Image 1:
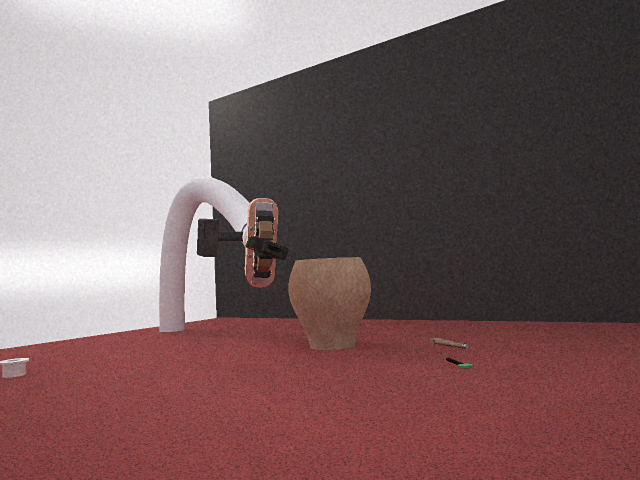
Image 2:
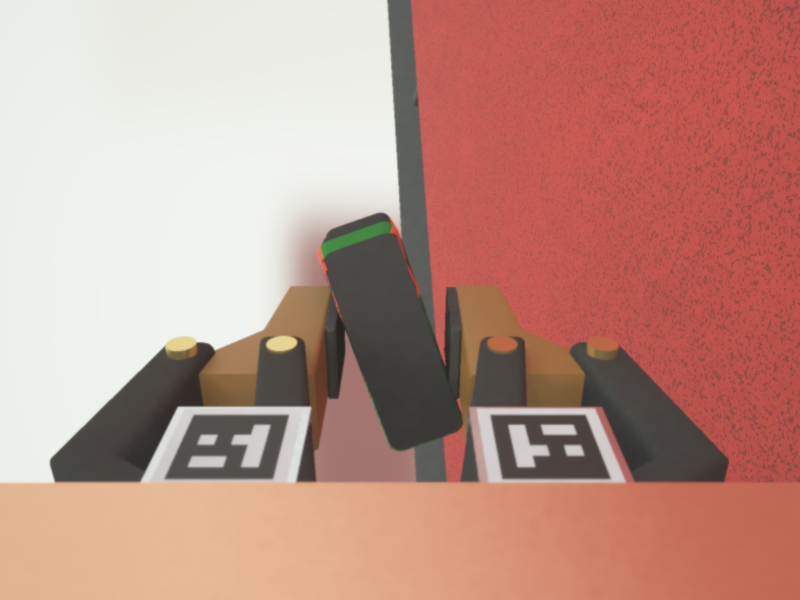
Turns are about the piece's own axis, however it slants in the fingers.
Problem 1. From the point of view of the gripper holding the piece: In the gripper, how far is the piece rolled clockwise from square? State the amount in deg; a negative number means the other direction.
-19

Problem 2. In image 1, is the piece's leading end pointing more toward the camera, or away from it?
Toward

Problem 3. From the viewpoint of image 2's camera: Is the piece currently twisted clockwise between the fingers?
No

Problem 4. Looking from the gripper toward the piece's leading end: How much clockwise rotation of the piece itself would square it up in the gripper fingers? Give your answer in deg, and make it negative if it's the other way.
19

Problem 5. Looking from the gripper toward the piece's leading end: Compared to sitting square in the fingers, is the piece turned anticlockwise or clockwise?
Anticlockwise
